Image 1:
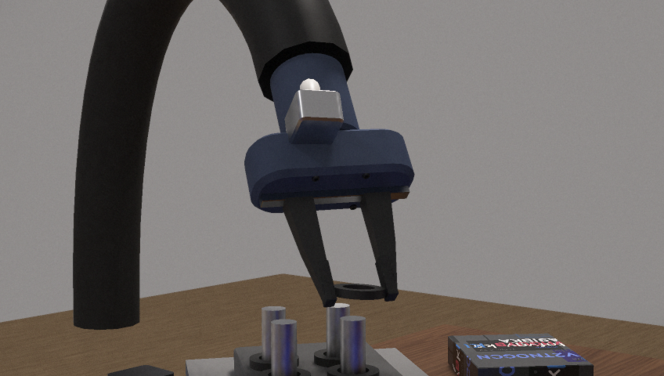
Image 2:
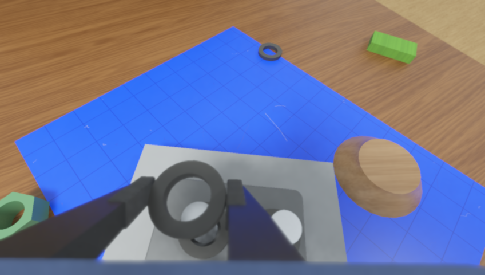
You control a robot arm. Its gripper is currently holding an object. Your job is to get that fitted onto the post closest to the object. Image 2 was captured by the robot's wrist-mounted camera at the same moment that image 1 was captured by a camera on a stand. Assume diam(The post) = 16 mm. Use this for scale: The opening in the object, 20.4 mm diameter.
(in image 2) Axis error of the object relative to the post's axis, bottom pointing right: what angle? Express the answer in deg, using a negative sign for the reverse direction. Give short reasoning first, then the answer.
Bottom at [190, 199]
10 mm back along its center line: [184, 192]
If it were straight, that would be at [186, 192]
The difference has a component of 1.6 px left
At about 2.48 px/mm, that's 1.6 / 2.48 = 0.6 mm
Its tail end leans asin(0.6 / 10) = 3° that way, so its bottom points right
Answer: 3

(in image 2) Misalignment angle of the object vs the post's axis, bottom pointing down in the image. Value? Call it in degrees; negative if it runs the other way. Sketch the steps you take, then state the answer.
Bottom at [190, 199]
10 mm back along its center line: [184, 192]
If it were straight, that would be at [186, 192]
The difference has a component of 0.5 px down in the image
At about 2.45 px/mm, that's 0.5 / 2.45 = 0.2 mm
Its tail end leans asin(0.2 / 10) = 1° that way, so its bottom points up in the image
Answer: -1

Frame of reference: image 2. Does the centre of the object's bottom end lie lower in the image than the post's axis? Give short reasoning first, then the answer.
Bottom at [190, 199], post at [197, 217]
Gap along the axis ≈ 15.0 mm
Pushed straight on, it lands at [194, 207]
Its miss has a component of 10.6 px up in the image
Scale that way ≈ 2.08 px/mm
Offset = 10.6 / 2.08 = 5.1 mm
Answer: no

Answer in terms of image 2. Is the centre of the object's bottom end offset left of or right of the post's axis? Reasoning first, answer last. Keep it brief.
Bottom at [190, 199], post at [197, 217]
Gap along the axis ≈ 15.0 mm
Pushed straight on, it lands at [194, 207]
Its miss has a component of 3.9 px left
Scale that way ≈ 2.01 px/mm
Offset = 3.9 / 2.01 = 1.9 mm
Answer: left
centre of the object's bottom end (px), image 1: [358, 295]
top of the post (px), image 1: [352, 318]
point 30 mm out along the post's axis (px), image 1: [352, 270]
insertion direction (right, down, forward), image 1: [0.01, 1.00, 0.06]
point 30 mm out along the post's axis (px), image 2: [186, 201]
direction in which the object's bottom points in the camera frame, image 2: [0.02, 0.51, 0.86]
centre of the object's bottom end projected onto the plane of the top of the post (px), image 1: [358, 319]

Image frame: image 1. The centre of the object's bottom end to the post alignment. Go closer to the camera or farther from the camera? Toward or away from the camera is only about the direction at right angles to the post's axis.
farther
